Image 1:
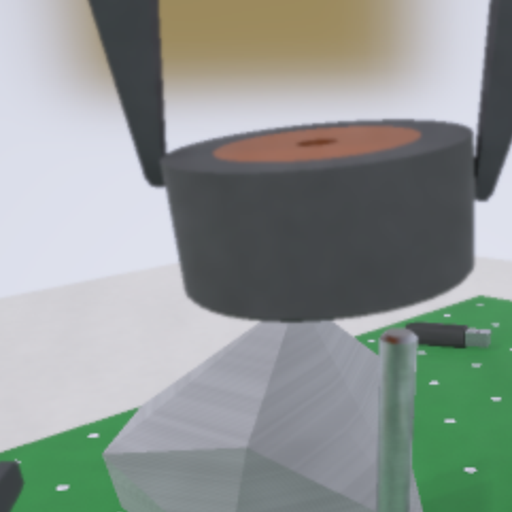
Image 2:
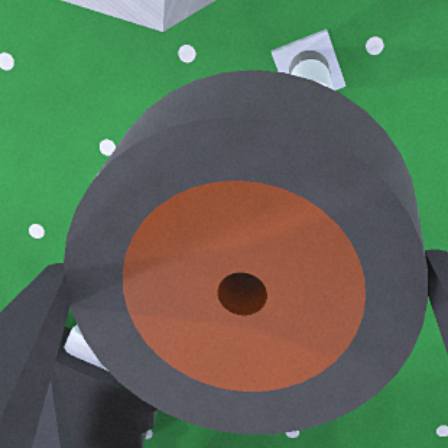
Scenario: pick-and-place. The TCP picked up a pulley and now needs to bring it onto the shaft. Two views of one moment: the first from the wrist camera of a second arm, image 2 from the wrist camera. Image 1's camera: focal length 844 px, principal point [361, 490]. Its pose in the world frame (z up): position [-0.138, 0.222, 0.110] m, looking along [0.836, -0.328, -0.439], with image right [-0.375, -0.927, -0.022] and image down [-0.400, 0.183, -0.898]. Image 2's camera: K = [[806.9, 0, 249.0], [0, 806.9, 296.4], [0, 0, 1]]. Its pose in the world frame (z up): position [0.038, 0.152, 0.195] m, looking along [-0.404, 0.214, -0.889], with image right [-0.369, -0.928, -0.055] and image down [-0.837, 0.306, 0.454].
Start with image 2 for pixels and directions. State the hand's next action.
Swing the pulley's back end 5 degrees right, pivoting on its leading end. Move the pulley 11.4 mm right and 4.1 mm away from the camera. Then guide it straight on.
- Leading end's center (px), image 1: [329, 275]
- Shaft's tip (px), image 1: [398, 332]
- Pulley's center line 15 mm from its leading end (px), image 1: [320, 181]
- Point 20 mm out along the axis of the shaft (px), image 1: [402, 210]
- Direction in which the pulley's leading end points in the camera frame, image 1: [0.08, 0.86, 0.50]
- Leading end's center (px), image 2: [258, 225]
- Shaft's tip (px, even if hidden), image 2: [329, 219]
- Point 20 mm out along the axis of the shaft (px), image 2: [338, 280]
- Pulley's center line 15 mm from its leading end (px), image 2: [247, 272]
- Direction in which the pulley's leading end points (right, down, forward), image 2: [0.11, -0.51, 0.85]
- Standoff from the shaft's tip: 8.7 mm
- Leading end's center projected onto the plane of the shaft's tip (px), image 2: [259, 201]
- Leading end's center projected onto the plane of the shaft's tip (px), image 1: [330, 325]
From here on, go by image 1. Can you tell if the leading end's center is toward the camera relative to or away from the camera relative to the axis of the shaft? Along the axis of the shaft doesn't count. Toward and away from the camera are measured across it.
Away
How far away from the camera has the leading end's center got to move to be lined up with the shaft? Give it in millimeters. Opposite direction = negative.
-3.0
